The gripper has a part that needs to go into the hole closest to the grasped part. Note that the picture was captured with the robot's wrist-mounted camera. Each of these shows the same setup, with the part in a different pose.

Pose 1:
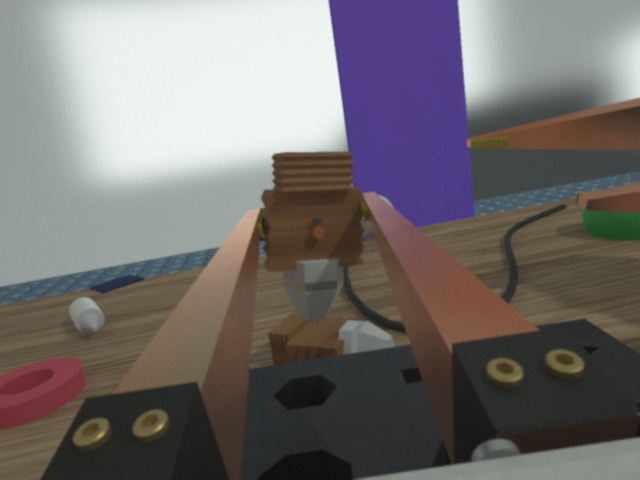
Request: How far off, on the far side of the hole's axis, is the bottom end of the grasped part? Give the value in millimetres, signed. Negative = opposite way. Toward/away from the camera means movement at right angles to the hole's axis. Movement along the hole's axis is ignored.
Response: 8.9
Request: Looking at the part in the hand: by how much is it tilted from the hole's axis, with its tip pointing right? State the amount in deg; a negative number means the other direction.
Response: -7
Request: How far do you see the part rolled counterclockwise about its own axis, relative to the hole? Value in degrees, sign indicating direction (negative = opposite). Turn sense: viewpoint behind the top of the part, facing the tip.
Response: 14
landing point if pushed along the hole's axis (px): [324, 375]
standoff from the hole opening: 24.8 mm

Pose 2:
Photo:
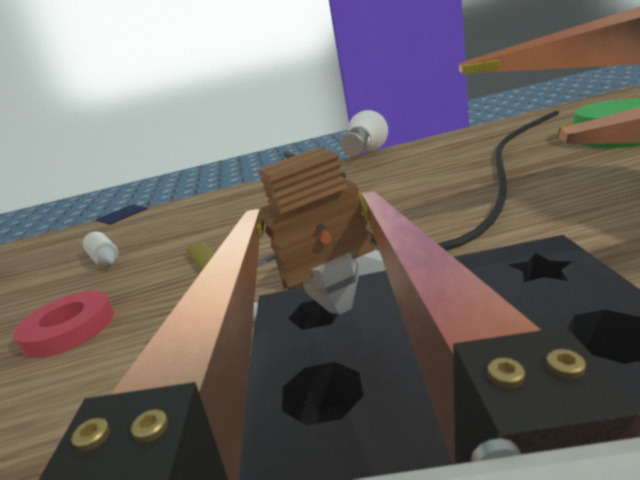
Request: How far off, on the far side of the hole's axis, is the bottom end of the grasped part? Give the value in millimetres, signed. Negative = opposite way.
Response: -9.8
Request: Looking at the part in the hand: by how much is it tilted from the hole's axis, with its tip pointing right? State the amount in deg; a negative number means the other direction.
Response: 5
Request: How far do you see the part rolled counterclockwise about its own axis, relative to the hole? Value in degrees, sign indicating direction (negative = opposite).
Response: 17
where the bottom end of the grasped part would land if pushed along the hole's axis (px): [344, 319]
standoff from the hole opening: 6.4 mm

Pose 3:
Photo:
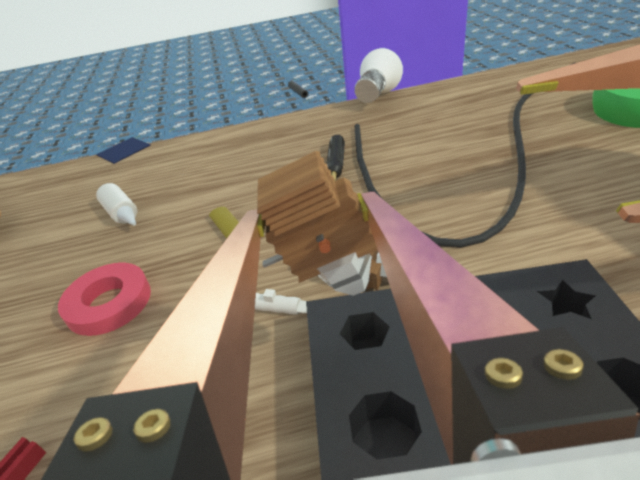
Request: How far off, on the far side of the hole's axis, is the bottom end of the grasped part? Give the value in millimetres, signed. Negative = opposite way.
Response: -1.4
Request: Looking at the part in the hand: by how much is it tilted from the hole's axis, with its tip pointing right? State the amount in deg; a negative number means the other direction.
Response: 19
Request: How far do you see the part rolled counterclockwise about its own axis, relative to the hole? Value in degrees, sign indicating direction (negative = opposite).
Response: 0
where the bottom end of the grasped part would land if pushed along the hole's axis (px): [361, 332]
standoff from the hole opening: 31.6 mm
